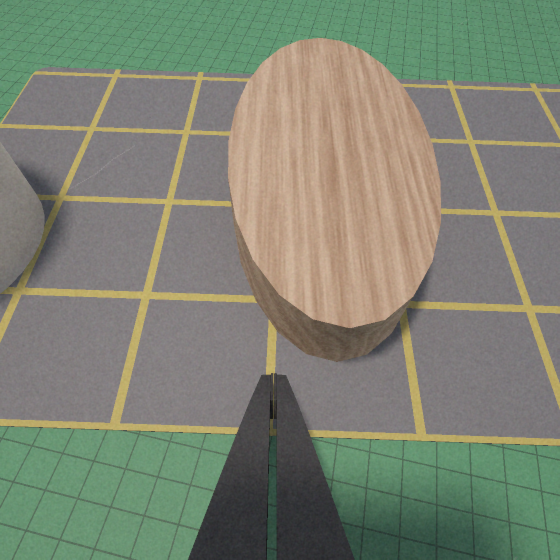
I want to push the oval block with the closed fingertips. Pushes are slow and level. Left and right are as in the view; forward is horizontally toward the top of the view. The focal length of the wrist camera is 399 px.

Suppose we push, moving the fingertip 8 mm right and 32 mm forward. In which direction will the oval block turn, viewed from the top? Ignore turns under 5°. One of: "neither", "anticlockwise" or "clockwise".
neither

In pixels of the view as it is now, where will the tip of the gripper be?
(296, 296)

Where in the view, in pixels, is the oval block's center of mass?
(327, 168)

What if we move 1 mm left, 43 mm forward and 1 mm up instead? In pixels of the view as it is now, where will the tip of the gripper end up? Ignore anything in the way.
(272, 271)

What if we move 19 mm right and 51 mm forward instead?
(323, 254)

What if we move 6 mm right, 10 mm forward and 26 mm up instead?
(296, 317)
